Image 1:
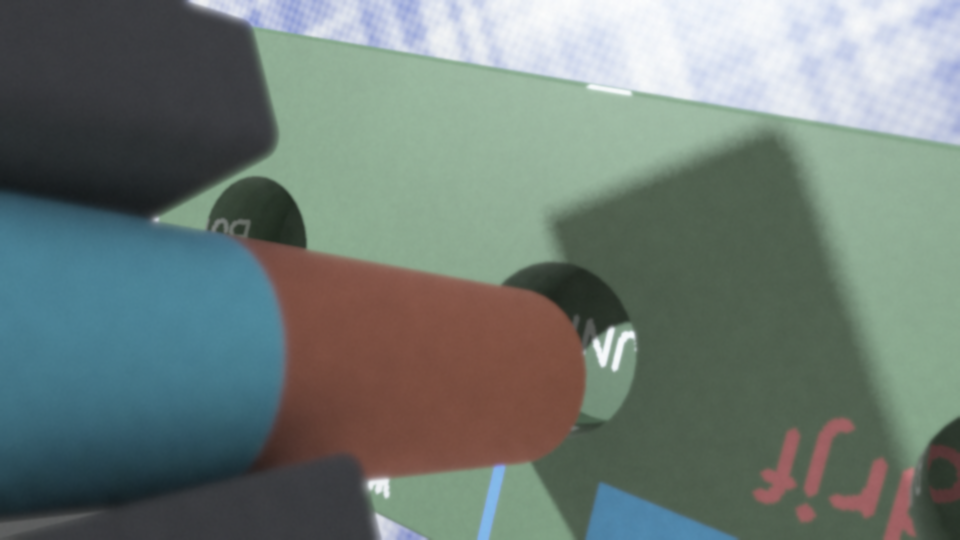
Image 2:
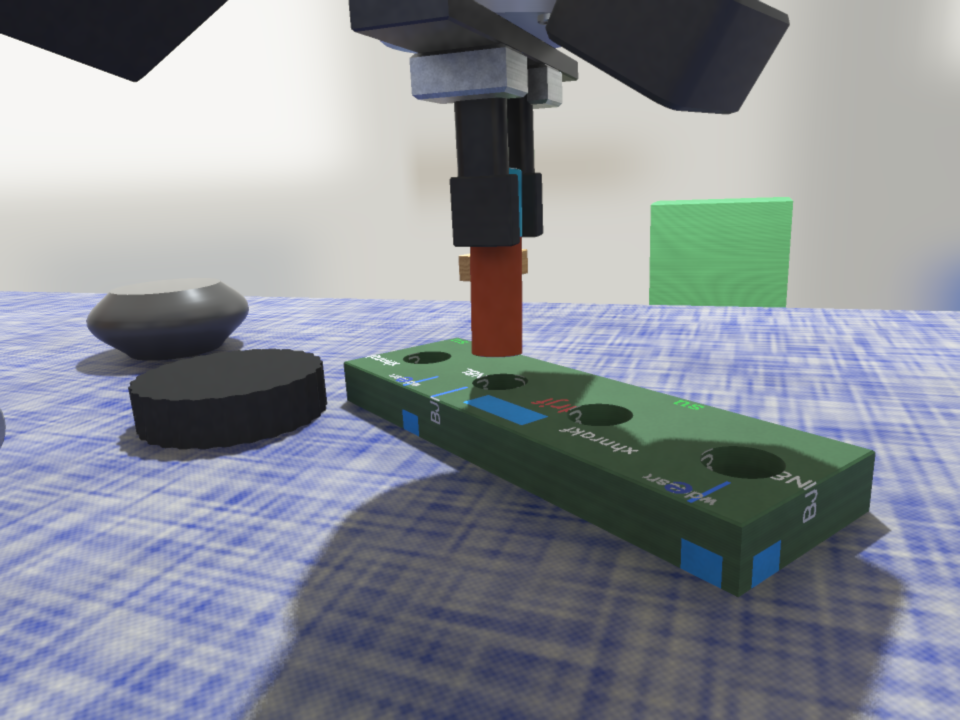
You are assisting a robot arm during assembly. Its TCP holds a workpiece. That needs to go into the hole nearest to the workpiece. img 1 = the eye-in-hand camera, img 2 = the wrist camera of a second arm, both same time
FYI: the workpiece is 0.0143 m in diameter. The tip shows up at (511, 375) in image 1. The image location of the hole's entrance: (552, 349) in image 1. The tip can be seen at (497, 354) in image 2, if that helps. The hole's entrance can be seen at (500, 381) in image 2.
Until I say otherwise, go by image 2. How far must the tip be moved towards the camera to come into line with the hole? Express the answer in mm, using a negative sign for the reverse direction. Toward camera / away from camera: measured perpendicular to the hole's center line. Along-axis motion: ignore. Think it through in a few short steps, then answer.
Image 2: tip at (497, 354), hole at (500, 381)
Image 1: tip at (511, 375), hole at (552, 349)
Let g be the gap along the axis, d the offset away from image 2's camera, and s the offset to the right in image 2
s ≈ -0.5 mm
In image 2 it looks 7.7 mm out along the axis: 0.96 g + 0.29 d = 7.7
In image 1 it looks 1.6 mm across the axis (down is positive): -0.89 d - 0.46 s = 1.6
Solving: g = 8.5 mm, d = -1.5 mm
So: -1.5

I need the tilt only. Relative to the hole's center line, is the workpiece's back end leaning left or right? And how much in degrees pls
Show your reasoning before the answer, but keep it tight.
Tip at (497, 354)
20 mm back along its center line: (496, 282)
If it were straight, that would be at (494, 283)
The difference has a component of 2.2 px right
At about 3.65 px/mm, that's 2.2 / 3.65 = 0.6 mm
Its back end leans asin(0.6 / 20) = 2° that way, so its tip points left
So: 2° right

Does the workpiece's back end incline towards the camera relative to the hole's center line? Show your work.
If it were straight, the workpiece would be seen about 75° from end-on
It's seen about 82° from end-on
Its back end leans 82 - 75 = 7° away from the camera, so its tip points towards the camera
So: No
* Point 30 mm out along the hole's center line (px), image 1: (334, 383)
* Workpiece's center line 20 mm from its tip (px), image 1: (346, 369)
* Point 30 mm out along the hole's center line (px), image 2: (495, 276)
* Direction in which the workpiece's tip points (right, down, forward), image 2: [0.02, 0.99, 0.15]
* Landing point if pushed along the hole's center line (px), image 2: (498, 383)
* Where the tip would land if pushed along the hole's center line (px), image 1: (557, 366)

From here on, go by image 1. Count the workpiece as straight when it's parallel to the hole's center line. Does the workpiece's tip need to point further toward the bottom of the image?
No

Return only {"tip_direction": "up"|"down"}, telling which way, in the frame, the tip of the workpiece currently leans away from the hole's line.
{"tip_direction": "down"}
